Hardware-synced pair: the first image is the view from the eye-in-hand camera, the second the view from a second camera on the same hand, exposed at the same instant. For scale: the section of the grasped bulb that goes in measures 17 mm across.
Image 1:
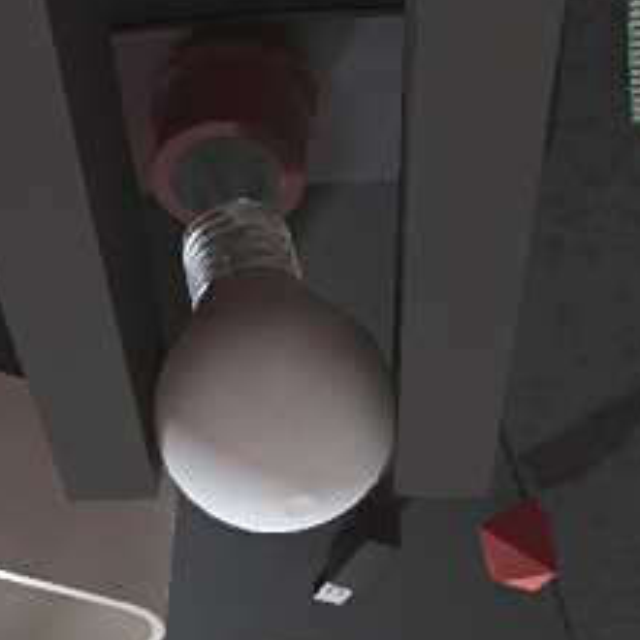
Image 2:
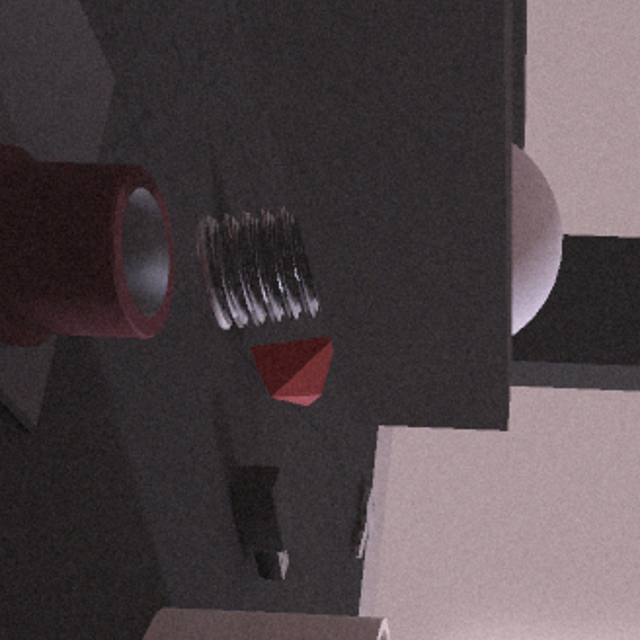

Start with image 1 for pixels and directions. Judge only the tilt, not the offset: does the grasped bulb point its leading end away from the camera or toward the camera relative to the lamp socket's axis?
away
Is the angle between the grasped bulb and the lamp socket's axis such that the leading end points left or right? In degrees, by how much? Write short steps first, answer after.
Leading end at (234, 237)
50 mm back along its center line: (293, 483)
If it were straight, that would be at (212, 493)
The difference has a component of 79.7 px right
At about 7.6 px/mm, that's 79.7 / 7.6 = 10.5 mm
Its tail end leans asin(10.5 / 50) = 12° that way, so its leading end points left
Answer: left, 12°
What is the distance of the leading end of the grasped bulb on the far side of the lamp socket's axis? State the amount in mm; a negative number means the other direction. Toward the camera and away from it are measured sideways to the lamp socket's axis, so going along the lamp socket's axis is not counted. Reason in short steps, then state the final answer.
Image 1: leading end at (234, 237), lamp socket at (227, 179)
Image 2: leading end at (210, 275), lamp socket at (146, 253)
Let g be the gap along the axis, d the offset away from image 1's camera, and s the offset to the right in image 1
s ≈ 2.0 mm
In image 1 it looks 9.2 mm out along the axis: 0.64 g + 0.77 d - 0.01 s = 9.2
In image 2 it looks 9.0 mm out along the axis: 0.94 g + 0.24 d + 0.26 s = 9.0
Solving: g = 7.6 mm, d = 5.7 mm
Answer: 5.7
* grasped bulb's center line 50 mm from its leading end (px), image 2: (535, 229)
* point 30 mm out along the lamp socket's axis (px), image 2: (350, 261)
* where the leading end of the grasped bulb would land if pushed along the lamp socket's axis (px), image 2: (160, 273)
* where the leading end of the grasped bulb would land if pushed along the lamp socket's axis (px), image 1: (237, 206)
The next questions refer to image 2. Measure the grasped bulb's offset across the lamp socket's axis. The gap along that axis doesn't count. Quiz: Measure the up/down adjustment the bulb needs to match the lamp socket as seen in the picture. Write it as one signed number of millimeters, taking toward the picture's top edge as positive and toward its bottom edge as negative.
+2.7 mm
